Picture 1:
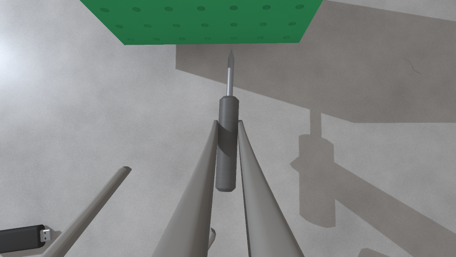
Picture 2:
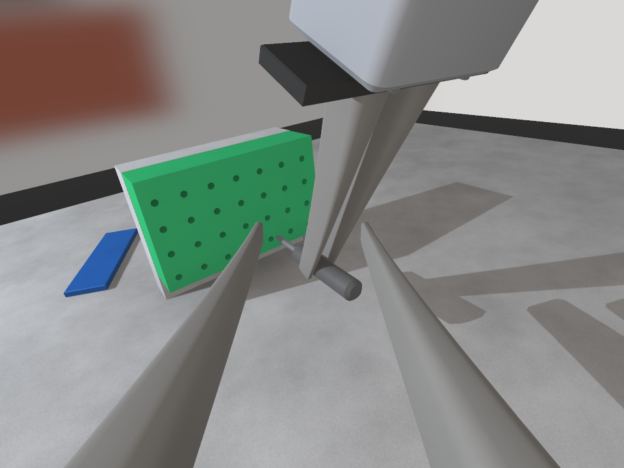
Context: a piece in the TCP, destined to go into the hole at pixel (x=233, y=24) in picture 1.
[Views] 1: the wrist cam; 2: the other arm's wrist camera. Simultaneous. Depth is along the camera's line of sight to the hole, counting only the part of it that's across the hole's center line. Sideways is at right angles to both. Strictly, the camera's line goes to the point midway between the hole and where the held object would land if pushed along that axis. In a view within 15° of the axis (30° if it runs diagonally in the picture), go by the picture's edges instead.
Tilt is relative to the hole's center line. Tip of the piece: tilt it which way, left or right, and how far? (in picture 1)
3° to the left

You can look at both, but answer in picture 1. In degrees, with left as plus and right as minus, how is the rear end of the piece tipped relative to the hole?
+3°

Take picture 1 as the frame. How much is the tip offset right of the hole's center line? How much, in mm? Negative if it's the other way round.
-1.4

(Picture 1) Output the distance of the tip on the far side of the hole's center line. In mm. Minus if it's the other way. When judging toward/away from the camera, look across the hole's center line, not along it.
+9.4
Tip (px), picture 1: x=231, y=49
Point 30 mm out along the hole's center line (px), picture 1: x=234, y=75
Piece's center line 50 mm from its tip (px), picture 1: x=227, y=131
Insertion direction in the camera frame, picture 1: [0.00, -0.99, 0.11]
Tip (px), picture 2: x=275, y=235
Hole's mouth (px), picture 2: x=267, y=217
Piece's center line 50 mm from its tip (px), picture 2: x=317, y=265
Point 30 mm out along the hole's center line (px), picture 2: x=291, y=232
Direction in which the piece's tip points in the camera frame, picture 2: [-0.55, -0.33, 0.76]
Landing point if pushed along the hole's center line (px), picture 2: x=267, y=230
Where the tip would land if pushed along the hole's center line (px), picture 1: x=231, y=32

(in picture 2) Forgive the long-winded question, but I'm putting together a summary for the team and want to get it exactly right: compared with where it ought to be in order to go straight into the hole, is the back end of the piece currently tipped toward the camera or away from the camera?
Toward
